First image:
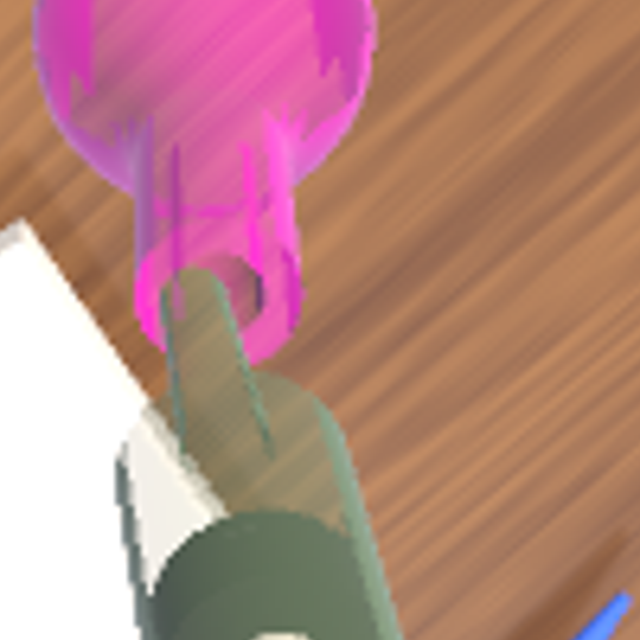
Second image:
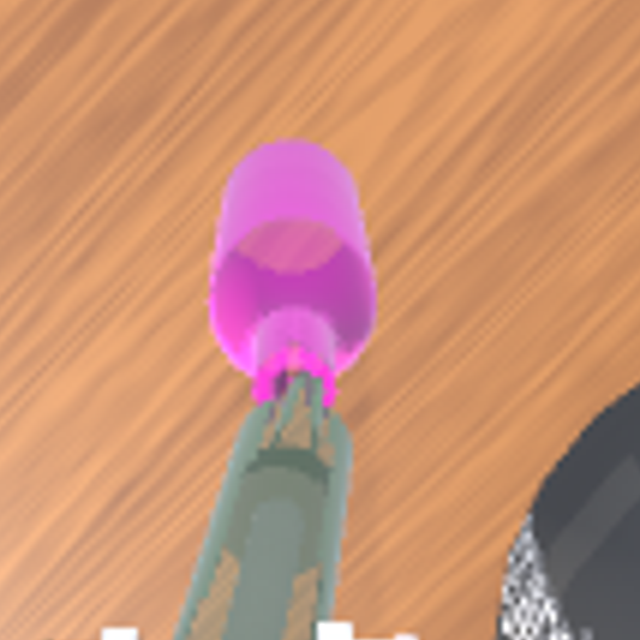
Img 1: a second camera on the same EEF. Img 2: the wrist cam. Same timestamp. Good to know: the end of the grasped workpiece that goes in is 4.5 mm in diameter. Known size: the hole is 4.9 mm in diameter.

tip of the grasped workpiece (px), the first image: [192, 298]
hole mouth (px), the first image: [218, 295]
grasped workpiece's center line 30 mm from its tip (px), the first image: [252, 565]
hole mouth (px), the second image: [294, 389]
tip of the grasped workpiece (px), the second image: [307, 389]
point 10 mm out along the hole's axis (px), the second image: [294, 417]
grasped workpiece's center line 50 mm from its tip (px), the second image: [269, 563]
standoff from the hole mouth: 0.3 mm
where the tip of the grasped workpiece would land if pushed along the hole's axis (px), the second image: [307, 389]
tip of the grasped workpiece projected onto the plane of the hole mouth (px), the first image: [192, 296]

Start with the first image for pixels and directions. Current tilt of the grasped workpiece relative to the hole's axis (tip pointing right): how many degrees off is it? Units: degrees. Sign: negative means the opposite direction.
-4.2

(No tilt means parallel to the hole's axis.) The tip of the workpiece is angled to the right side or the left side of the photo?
It is angled to the left side.
